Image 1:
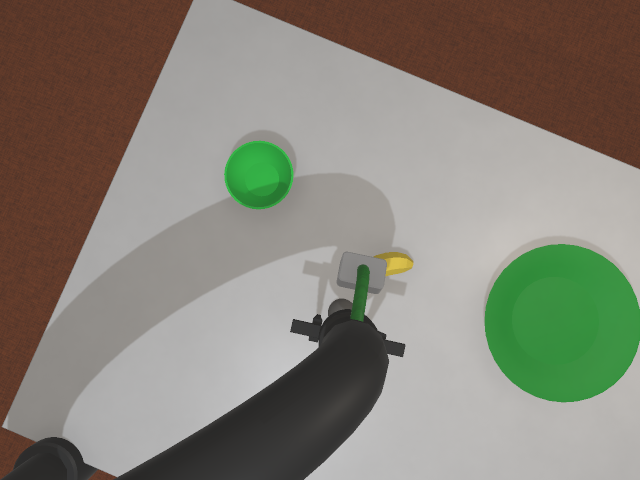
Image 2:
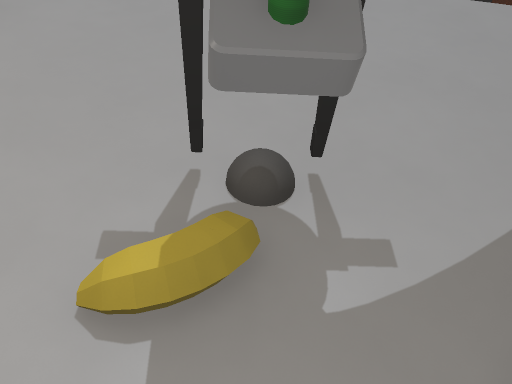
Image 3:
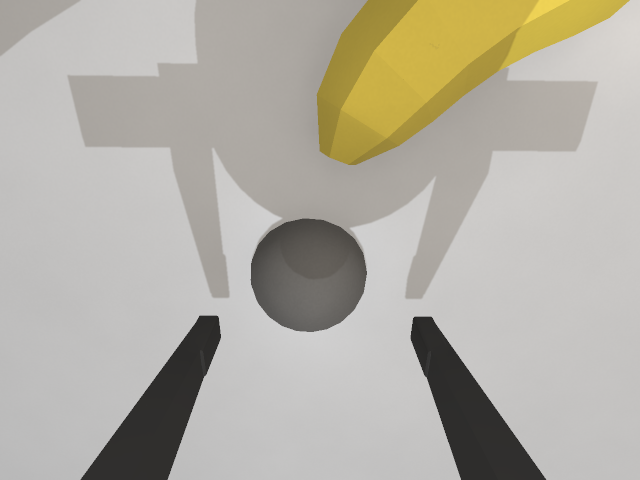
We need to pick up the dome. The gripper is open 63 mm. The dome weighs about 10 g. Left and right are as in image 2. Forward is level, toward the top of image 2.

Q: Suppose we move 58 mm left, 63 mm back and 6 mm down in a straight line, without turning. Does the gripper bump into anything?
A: Yes
